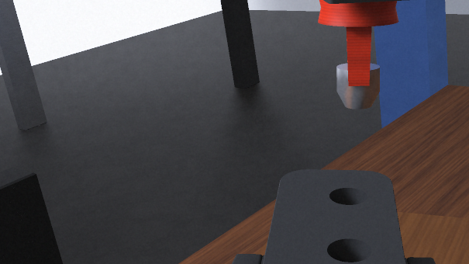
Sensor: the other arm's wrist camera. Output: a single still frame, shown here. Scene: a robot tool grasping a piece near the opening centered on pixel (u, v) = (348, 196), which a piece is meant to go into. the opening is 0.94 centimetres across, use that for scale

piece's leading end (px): [358, 105]
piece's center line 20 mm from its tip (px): [358, 10]
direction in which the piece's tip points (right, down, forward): [0.01, 0.95, 0.31]
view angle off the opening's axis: 63 degrees
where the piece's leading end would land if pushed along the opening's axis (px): [354, 217]
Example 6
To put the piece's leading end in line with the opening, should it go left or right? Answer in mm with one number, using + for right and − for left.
-1.6
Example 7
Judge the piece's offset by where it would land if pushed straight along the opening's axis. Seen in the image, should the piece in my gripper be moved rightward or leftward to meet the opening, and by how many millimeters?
Leftward, 1.6 mm
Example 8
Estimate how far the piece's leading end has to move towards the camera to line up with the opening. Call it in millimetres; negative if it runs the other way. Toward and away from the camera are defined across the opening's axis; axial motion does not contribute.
-10.6
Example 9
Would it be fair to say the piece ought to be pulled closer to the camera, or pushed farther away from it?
pushed
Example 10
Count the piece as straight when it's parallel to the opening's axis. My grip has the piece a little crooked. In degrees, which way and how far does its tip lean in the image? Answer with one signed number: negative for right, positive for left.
-2°
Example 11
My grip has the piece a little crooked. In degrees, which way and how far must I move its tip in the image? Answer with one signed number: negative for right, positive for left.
2°
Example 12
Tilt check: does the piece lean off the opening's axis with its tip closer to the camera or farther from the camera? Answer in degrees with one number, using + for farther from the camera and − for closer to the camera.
-4
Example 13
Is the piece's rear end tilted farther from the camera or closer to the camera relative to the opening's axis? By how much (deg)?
farther, 4 degrees
